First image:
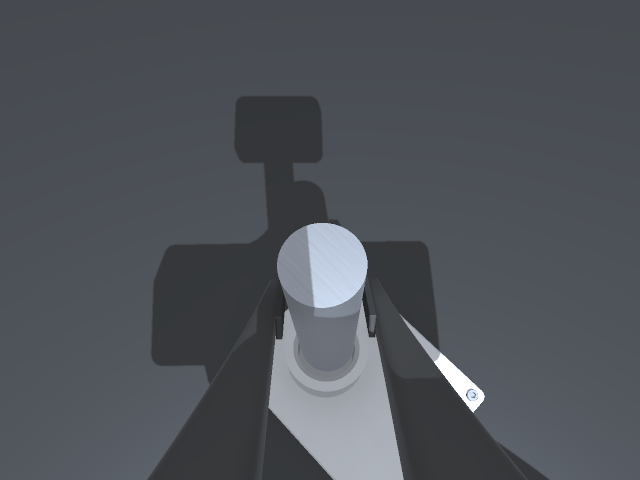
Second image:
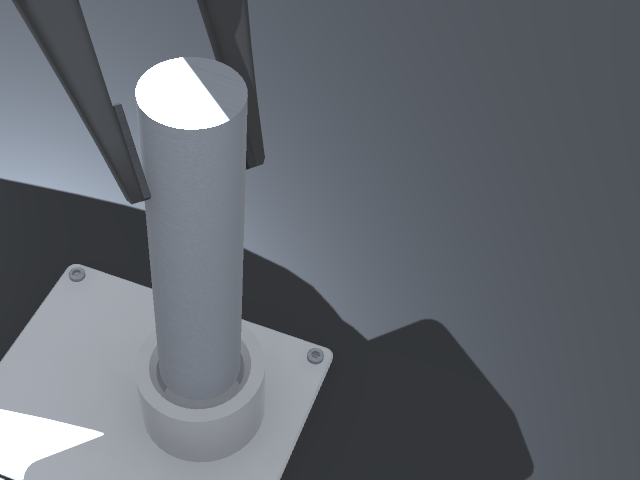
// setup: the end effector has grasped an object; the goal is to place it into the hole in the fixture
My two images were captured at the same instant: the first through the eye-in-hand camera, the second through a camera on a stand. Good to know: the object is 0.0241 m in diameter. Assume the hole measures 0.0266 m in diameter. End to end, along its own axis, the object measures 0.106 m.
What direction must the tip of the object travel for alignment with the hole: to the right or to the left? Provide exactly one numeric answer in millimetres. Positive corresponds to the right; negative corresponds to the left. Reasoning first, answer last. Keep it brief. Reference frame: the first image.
Lower end at (327, 344), hole at (326, 347)
Gap along the axis ≈ 1.5 mm
Pushed straight in, it lands at (327, 345)
Its miss has a component of 0.9 px to the right
Scale that way ≈ 2.17 px/mm
Offset = 0.9 / 2.17 = 0.4 mm
So: -0.4
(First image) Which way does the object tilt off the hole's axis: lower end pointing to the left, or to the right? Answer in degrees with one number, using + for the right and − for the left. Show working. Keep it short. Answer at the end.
Lower end at (327, 344)
50 mm back along its center line: (325, 317)
If it were straight, that would be at (330, 316)
The difference has a component of 4.4 px to the left
At about 2.72 px/mm, that's 4.4 / 2.72 = 1.6 mm
Its top leans asin(1.6 / 50) = 2° that way, so its lower end points to the right
So: 2
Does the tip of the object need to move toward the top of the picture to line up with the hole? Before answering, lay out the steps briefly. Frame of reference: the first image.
Lower end at (327, 344), hole at (326, 347)
Gap along the axis ≈ 1.5 mm
Pushed straight in, it lands at (327, 345)
Its miss has a component of 2.3 px toward the top of the picture
Scale that way ≈ 2.17 px/mm
Offset = 2.3 / 2.17 = 1.1 mm
So: No
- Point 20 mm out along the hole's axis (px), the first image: (327, 338)
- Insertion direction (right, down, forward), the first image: [-0.01, 0.40, 0.92]
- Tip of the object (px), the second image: (200, 365)
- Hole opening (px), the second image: (200, 364)
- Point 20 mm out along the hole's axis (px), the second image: (197, 326)
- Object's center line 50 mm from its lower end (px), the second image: (196, 257)
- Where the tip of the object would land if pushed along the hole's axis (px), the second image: (200, 368)
